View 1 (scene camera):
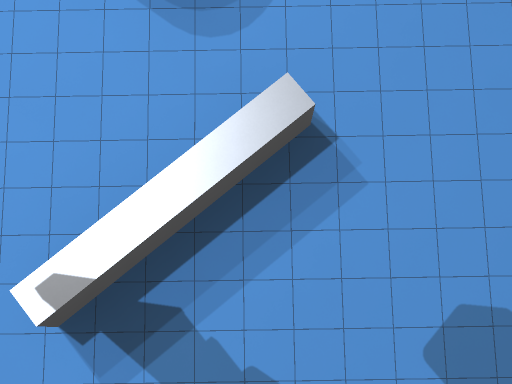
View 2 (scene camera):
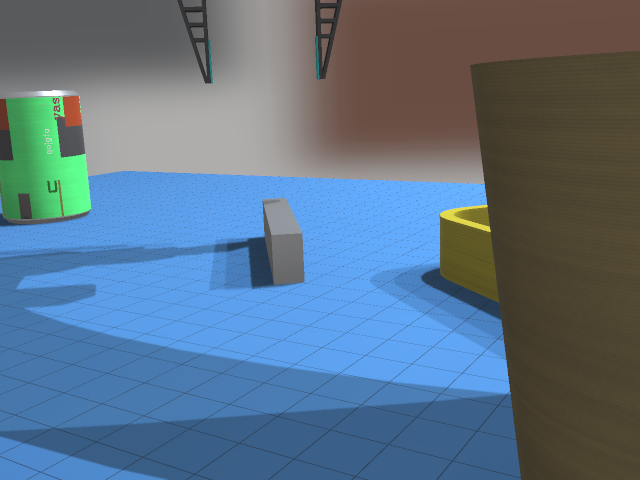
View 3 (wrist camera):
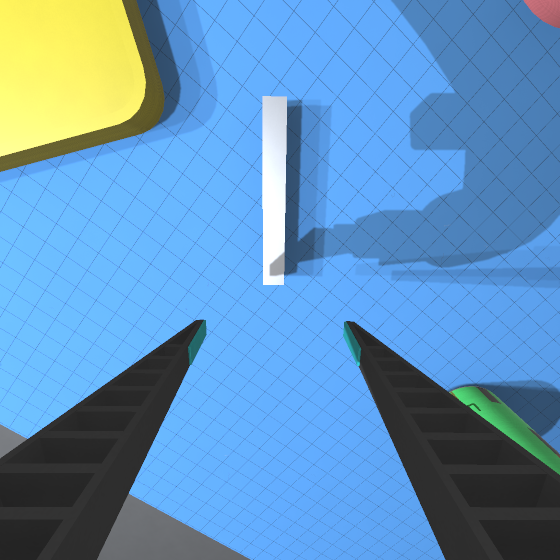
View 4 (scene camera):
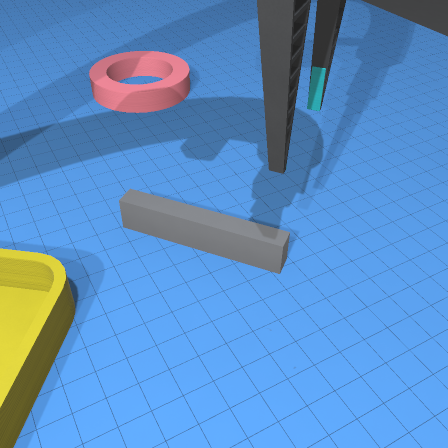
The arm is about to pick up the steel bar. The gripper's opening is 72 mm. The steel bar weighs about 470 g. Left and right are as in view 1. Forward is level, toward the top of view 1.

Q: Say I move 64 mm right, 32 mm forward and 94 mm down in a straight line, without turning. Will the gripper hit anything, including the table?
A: No
